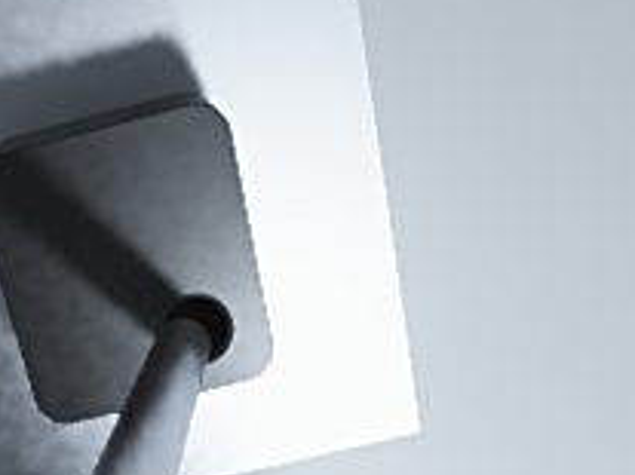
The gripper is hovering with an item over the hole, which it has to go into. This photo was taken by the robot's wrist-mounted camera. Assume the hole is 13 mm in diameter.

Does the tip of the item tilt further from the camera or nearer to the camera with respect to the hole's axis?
Further
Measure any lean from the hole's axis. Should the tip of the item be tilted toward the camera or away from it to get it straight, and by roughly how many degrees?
Toward the camera, 4°
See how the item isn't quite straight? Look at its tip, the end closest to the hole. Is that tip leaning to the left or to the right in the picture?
Right
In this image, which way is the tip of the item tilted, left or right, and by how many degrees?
Right, 8 degrees
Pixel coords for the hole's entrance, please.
(196, 330)
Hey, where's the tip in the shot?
(182, 346)
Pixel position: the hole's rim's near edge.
(188, 300)
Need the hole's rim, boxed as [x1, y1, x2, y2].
[164, 298, 228, 361]
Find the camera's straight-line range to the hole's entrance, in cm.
23.2 cm
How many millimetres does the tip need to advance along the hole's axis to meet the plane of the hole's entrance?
11.1 mm
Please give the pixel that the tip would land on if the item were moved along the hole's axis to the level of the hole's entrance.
(178, 331)
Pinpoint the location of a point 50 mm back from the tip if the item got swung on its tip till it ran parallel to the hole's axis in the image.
(203, 435)
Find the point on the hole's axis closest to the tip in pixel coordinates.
(200, 345)
